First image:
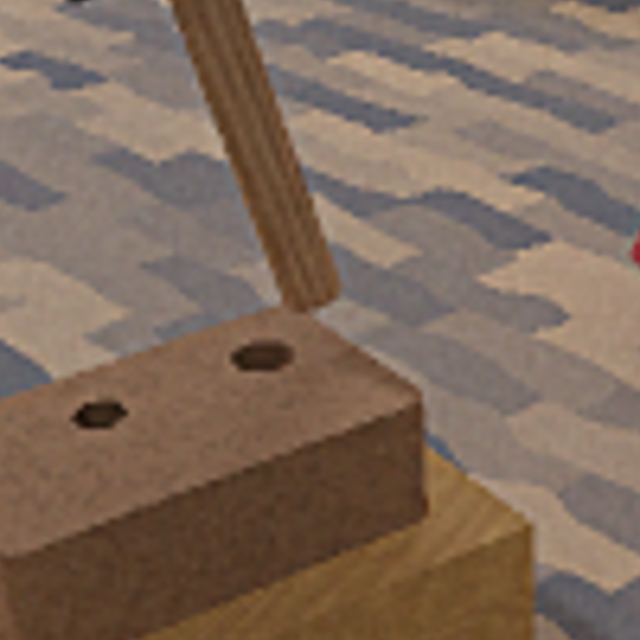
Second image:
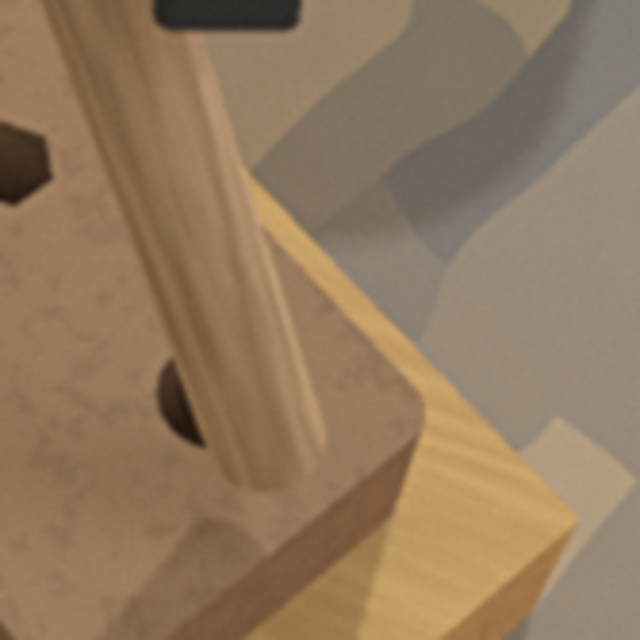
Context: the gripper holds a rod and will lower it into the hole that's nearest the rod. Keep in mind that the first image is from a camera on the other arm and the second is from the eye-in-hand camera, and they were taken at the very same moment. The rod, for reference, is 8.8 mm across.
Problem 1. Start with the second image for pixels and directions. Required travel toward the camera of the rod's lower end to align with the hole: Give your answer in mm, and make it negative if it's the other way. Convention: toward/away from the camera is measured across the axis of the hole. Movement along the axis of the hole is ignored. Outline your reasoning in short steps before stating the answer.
The second image: lower end at x=266, y=440, hole at x=213, y=394
The first image: lower end at x=311, y=292, hole at x=263, y=356
Let g be the gap along the axis, d the offset away from the second image's camera, and s the offset to the right in the second image
s ≈ 4.6 mm
In the second image it looks -2.7 mm out along the axis: 0.38 g + 0.92 d - 0.03 s = -2.7
In the first image it looks 8.6 mm out along the axis: 0.88 g + 0.18 d + 0.44 s = 8.6
Solving: g = 8.8 mm, d = -6.4 mm
Answer: -6.4
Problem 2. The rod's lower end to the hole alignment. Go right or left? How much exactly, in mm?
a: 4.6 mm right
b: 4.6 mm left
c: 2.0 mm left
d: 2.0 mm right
b
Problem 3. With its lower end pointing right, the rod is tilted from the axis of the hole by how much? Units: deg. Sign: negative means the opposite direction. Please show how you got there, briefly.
Lower end at x=266, y=440
30 mm back along its center line: x=184, y=200
If it were straight, that would be at x=300, y=270
The difference has a component of 126.9 px left
At about 15.27 px/mm, that's 126.9 / 15.27 = 8.3 mm
Its top leans asin(8.3 / 30) = 16° that way, so its lower end points right
Answer: 16
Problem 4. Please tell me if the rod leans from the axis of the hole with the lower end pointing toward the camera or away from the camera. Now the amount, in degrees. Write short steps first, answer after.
Lower end at x=266, y=440
30 mm back along its center line: x=184, y=200
If it were straight, that would be at x=300, y=270
The difference has a component of 56.9 px away from the camera
At about 13.64 px/mm, that's 56.9 / 13.64 = 4.2 mm
Its top leans asin(4.2 / 30) = 8° that way, so its lower end points toward the camera
Answer: Toward, 8°
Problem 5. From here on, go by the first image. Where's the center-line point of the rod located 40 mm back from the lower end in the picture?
x=228, y=64
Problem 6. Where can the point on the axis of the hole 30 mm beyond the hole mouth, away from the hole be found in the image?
x=248, y=164
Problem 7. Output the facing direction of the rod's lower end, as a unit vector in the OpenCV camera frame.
[0.18, 0.66, 0.73]
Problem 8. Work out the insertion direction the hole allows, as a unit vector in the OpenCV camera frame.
[-0.02, 0.83, 0.55]
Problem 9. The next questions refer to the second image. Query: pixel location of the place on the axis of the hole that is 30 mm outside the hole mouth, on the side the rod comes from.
x=237, y=229
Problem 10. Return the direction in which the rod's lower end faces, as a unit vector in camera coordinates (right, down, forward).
[0.28, 0.69, 0.66]
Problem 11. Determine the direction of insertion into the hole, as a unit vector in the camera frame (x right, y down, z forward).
[0.05, 0.56, 0.83]
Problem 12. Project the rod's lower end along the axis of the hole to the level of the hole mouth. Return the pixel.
x=258, y=482
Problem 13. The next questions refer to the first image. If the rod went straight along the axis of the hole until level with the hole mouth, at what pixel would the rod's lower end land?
x=315, y=346
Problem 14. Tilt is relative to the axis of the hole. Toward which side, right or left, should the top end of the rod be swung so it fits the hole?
right
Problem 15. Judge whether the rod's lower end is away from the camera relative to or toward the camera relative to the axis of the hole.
Away
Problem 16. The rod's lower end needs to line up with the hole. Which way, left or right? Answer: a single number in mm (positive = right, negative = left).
-7.7
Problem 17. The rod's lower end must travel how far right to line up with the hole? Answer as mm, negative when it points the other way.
-7.7
